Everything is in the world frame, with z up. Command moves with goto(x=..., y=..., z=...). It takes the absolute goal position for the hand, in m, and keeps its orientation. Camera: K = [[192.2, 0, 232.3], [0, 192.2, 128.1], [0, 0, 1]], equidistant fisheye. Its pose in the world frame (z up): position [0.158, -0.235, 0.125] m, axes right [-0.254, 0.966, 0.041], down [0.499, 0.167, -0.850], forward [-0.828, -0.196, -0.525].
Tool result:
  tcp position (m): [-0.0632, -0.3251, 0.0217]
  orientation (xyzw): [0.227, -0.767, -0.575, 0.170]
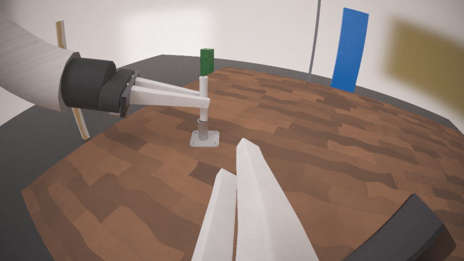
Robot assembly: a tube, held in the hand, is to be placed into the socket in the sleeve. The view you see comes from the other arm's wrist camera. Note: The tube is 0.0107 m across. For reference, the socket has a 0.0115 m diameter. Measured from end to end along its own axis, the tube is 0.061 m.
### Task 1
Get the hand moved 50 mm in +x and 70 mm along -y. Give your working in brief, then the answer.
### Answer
Now at [-0.0632, -0.3251, 0.0217]
Move by [0.0500, -0.0700, 0.0000]
x: -0.0632 + 0.0500 = -0.0132
y: -0.3251 - 0.0700 = -0.3951
z: 0.0217 + 0.0000 = 0.0217
So: goto(x=-0.0132, y=-0.3951, z=0.0217)
